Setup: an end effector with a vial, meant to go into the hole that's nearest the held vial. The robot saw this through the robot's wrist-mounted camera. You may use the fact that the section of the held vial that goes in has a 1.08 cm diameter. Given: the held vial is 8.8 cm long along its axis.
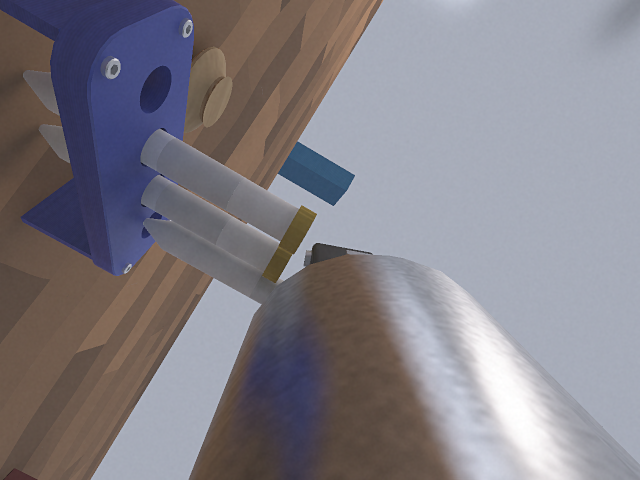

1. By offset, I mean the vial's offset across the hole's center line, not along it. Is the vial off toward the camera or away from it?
toward
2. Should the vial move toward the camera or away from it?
away
